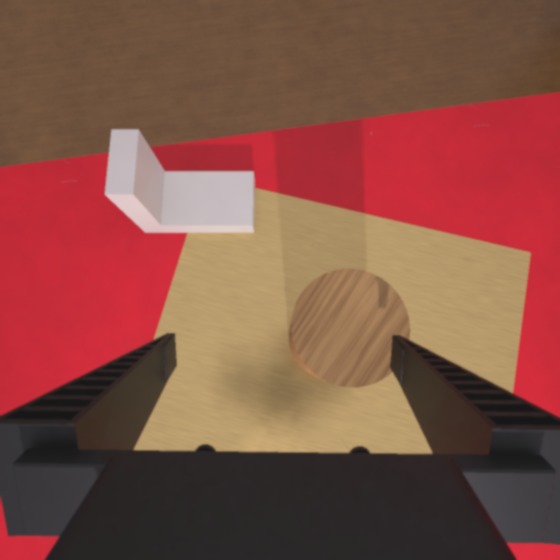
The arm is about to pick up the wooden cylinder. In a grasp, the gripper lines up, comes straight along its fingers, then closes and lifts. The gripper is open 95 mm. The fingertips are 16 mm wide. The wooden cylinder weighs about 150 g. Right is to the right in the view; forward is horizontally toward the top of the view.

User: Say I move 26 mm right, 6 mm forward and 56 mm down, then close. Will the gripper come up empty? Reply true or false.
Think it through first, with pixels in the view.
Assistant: Open fingertips: [247, 341] and [409, 342]
Their height above the table: 54 mm
Way in: clear.
The fingers overlap it by 46 mm from their tips.
Width at the pads: 57 mm
Once gripped, the pads press on it head-on.
Weight: about 150 g
Center of mass: [337, 333]
The pads can hold that.
Answer: false

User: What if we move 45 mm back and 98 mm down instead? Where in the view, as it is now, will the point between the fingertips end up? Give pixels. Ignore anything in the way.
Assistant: [283, 422]

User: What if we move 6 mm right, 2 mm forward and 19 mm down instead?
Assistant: [295, 348]

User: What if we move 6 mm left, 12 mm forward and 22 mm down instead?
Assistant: [270, 328]

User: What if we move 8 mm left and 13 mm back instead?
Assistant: [264, 379]
